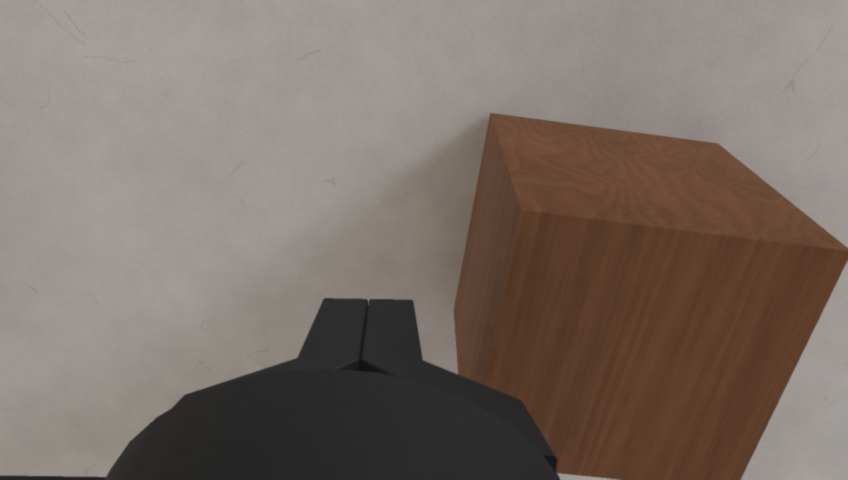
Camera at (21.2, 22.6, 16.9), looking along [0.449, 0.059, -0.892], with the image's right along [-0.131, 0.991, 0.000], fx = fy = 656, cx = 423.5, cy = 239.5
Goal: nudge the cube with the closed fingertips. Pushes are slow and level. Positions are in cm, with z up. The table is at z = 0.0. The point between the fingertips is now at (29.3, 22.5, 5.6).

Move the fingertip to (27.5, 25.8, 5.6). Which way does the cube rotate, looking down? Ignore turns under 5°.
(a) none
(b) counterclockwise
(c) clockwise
c
